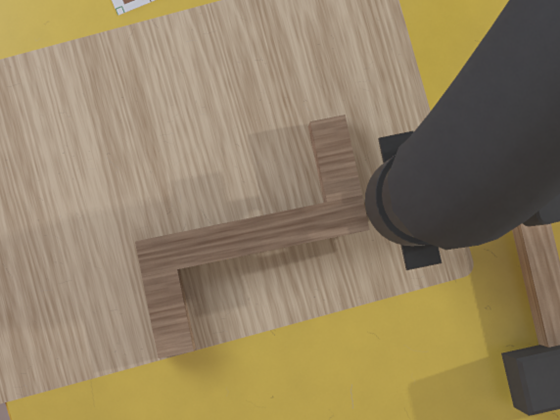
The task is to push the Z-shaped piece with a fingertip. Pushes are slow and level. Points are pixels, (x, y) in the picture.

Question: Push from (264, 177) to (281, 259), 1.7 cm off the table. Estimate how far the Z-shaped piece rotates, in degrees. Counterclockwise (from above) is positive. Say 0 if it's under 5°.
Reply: -16
